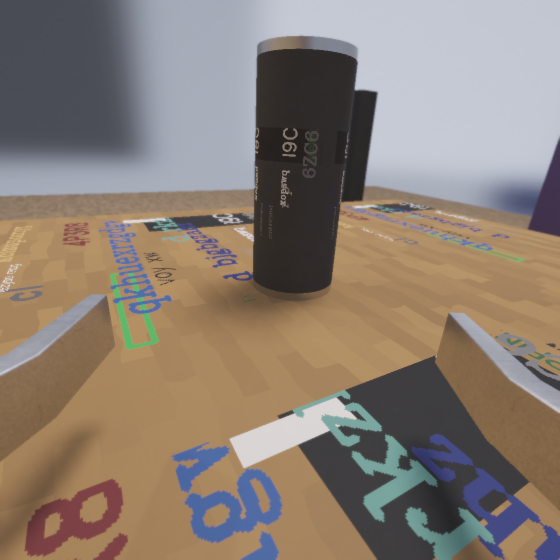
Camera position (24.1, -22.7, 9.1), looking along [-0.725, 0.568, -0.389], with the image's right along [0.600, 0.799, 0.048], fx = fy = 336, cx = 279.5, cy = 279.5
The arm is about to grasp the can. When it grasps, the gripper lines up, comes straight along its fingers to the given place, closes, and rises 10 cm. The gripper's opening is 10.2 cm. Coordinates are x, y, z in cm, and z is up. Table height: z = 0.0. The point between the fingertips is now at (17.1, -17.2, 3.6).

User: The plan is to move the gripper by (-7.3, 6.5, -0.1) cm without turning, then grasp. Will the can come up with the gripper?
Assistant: No

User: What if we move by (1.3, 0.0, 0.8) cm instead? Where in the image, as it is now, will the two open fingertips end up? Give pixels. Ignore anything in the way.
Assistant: (117, 315) and (492, 334)

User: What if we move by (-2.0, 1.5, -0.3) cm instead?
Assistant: (143, 296) and (410, 309)

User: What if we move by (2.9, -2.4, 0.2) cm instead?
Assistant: (13, 405) and (513, 430)

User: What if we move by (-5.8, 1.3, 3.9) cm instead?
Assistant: (97, 169) and (345, 182)

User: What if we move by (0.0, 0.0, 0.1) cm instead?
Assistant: (110, 317) and (442, 334)

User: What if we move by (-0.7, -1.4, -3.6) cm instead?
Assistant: (76, 415) and (375, 430)

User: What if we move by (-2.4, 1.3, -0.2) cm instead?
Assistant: (134, 290) and (398, 304)
